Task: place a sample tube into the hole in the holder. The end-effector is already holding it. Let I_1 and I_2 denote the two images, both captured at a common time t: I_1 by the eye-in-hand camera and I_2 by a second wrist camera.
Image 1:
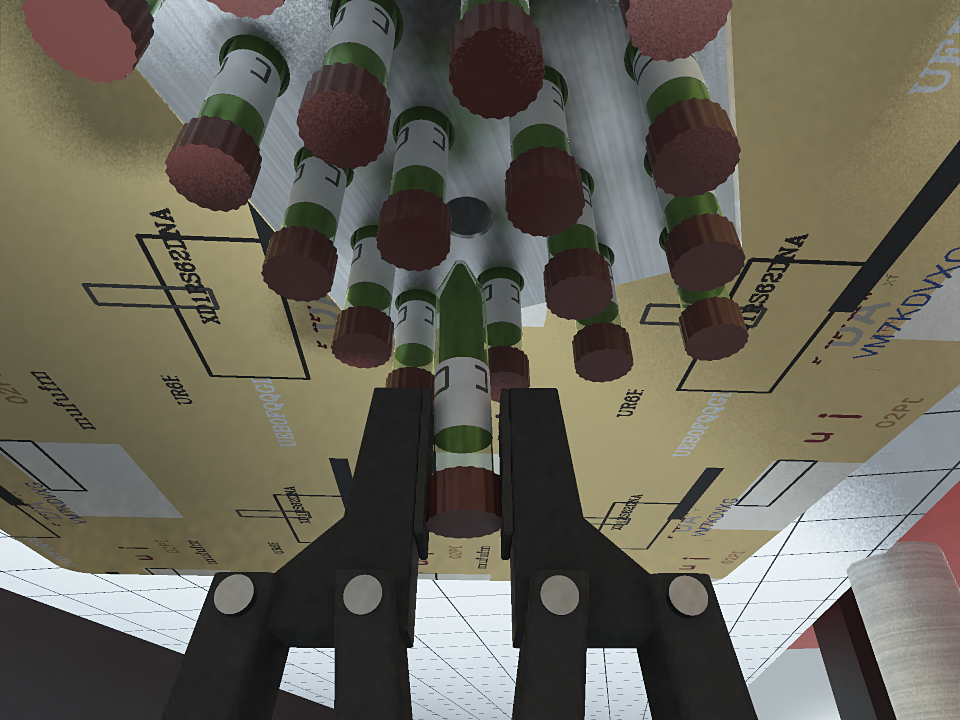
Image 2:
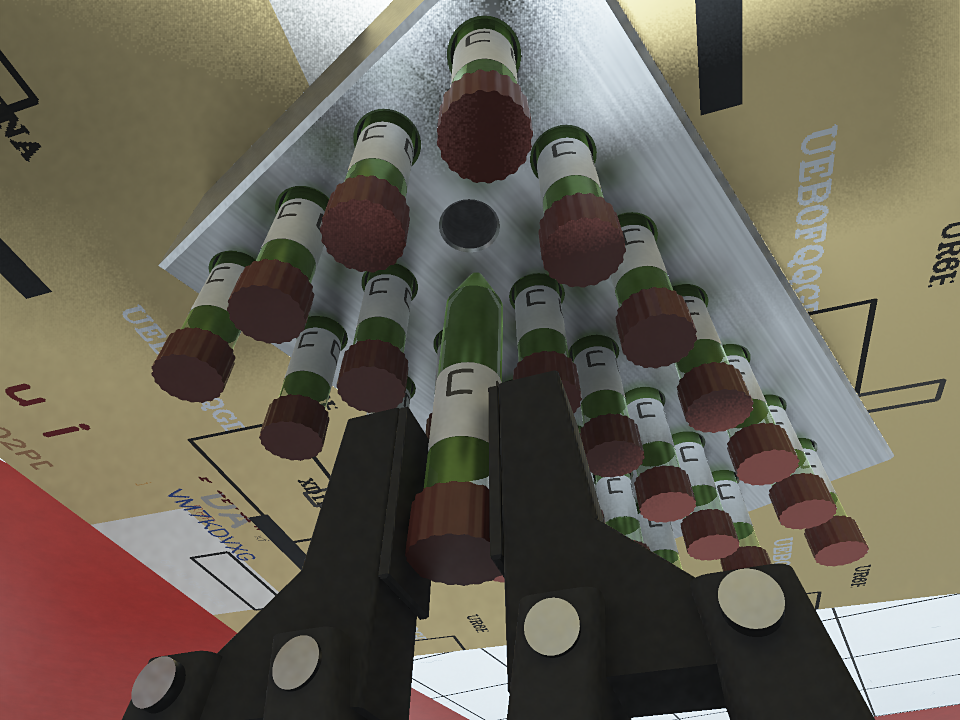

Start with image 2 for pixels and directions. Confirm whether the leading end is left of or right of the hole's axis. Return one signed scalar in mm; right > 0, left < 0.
1
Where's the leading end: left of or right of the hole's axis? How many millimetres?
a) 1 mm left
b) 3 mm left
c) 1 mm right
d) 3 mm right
c
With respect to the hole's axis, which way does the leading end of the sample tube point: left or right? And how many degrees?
Right, 2 degrees
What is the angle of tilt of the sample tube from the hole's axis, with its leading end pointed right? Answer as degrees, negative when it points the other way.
2
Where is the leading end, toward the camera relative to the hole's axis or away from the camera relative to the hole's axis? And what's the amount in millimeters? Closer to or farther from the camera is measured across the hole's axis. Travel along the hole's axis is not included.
Away, 1 mm
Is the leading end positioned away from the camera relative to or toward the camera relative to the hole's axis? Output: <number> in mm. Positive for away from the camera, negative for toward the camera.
1
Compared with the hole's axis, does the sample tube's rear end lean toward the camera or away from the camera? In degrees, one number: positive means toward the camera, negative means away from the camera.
0
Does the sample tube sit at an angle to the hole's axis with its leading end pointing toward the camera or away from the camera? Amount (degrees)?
0 degrees
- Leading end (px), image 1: x=460, y=264
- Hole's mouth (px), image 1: x=466, y=218
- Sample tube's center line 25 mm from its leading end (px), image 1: x=462, y=374
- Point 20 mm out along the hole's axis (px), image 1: x=465, y=291
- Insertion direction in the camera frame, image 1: [0.00, -0.81, 0.59]
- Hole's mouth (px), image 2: x=469, y=226
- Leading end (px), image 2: x=476, y=277
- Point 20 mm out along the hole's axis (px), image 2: x=467, y=294
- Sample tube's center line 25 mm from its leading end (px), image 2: x=468, y=387
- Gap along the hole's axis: 14 mm
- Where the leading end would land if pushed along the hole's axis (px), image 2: x=476, y=231
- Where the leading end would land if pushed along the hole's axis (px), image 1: x=461, y=213
